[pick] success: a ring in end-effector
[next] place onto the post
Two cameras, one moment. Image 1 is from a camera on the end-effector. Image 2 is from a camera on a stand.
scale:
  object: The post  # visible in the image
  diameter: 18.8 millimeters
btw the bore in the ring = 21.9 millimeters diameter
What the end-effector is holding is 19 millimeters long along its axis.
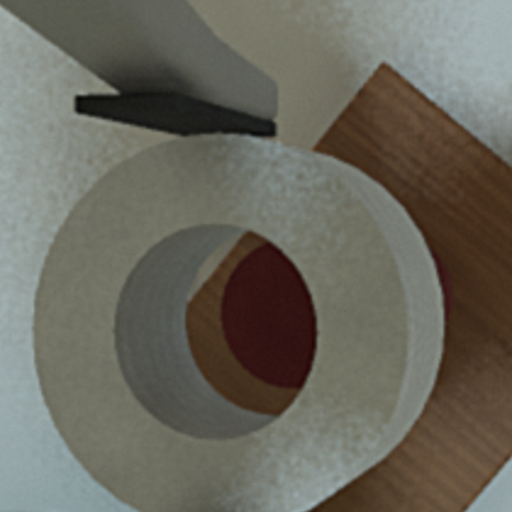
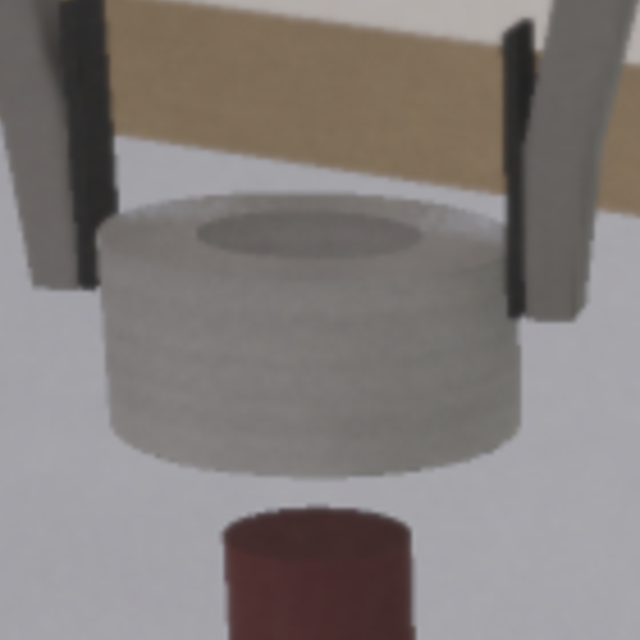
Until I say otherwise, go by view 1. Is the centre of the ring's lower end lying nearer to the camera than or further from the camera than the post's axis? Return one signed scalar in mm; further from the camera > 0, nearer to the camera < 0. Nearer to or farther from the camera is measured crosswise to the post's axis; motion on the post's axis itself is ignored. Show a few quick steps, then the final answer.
View 1: leading end at (273, 320), post at (291, 313)
View 2: leading end at (318, 422), post at (317, 533)
Let g be the gap along the axis, d the offset away from view 1's camera, and s the offset downward in view 1
s ≈ 0.5 mm
In view 1 it looks 2.2 mm out along the axis: 0.3 g + 0.95 d = 2.2
In view 2 it looks 11.2 mm out along the axis: 0.95 g - 0.3 d - 0.02 s = 11.2
Solving: g = 11.4 mm, d = -1.3 mm
Answer: -1.3
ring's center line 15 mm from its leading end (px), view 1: (228, 328)
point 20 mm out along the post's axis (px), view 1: (237, 322)
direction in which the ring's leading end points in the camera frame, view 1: [0.22, 0.04, 0.97]
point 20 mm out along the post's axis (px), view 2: (309, 342)
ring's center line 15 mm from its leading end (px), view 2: (312, 276)
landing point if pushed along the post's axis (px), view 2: (323, 529)
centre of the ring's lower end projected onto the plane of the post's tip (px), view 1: (302, 315)
